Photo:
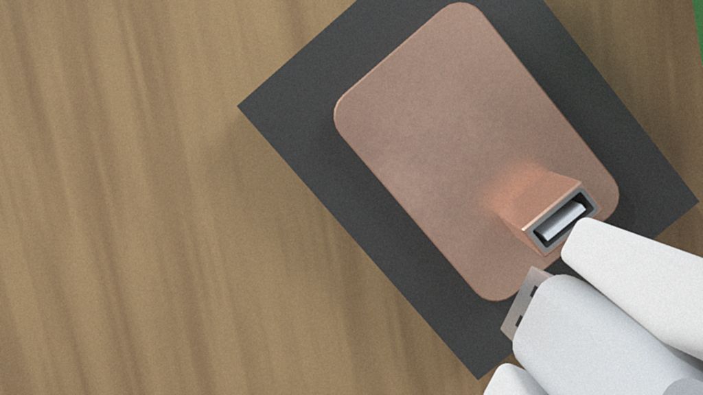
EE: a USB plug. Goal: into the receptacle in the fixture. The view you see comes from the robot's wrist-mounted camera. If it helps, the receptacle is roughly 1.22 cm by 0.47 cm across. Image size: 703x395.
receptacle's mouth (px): (563, 220)
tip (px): (526, 302)
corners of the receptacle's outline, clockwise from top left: (531, 231), (580, 190), (594, 209), (546, 248)
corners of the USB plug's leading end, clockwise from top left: (531, 265), (554, 275), (522, 339), (499, 329)
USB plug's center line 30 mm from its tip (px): (611, 369)
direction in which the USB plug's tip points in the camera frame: [-0.07, -0.11, 0.99]
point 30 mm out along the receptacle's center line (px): (633, 256)
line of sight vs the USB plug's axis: 24.6°
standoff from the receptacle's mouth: 21.0 mm
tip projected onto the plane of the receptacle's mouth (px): (495, 270)
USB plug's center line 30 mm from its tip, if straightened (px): (601, 378)
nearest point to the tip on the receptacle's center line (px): (608, 243)
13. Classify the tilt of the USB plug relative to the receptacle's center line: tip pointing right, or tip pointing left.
left
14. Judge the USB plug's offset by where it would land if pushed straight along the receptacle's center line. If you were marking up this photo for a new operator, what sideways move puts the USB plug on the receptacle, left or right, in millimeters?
Right, 13.2 mm
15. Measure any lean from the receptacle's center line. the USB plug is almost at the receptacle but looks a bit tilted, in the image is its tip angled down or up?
its tip is angled down.
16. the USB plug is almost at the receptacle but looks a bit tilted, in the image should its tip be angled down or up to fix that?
its tip should be angled up.
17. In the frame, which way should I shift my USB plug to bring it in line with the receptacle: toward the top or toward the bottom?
top
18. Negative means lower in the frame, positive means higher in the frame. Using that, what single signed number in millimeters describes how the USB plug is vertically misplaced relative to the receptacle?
-10.1 mm
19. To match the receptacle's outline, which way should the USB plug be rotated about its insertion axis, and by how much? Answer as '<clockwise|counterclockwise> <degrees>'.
clockwise 24.3
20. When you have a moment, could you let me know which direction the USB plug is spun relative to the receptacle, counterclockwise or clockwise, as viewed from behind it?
Counterclockwise
